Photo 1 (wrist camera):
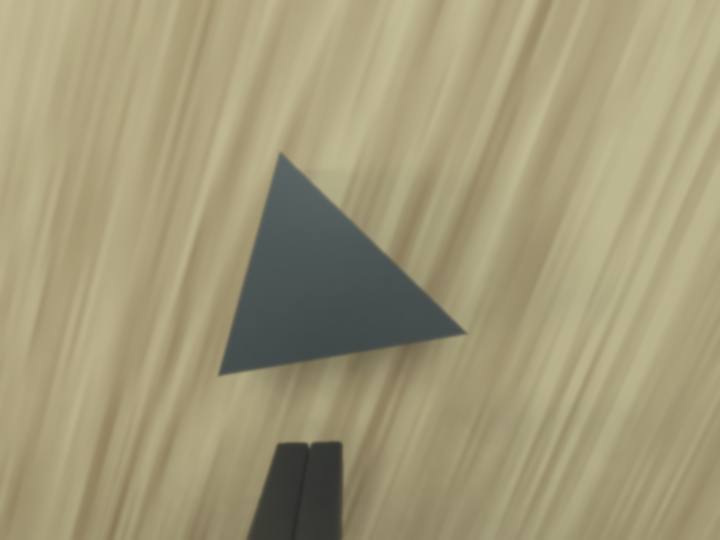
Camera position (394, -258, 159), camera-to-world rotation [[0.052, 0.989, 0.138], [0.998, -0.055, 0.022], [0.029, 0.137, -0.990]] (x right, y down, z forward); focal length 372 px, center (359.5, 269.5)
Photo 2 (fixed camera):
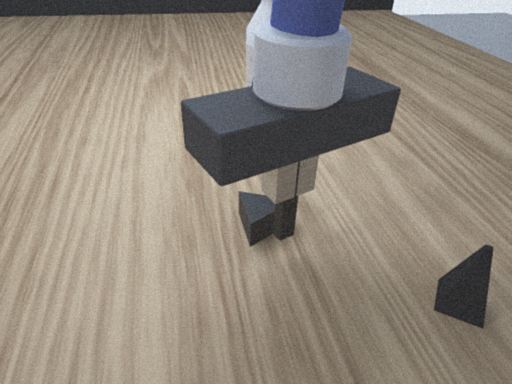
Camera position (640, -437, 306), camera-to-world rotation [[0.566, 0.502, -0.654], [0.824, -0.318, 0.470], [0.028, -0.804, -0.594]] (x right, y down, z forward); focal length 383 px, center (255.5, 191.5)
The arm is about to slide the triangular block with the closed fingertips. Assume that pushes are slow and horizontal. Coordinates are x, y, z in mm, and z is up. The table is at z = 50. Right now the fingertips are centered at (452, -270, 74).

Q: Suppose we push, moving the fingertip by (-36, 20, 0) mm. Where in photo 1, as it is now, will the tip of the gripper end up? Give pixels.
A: (387, 312)

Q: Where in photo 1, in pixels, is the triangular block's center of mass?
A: (327, 279)

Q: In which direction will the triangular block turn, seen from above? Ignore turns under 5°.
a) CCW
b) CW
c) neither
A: a
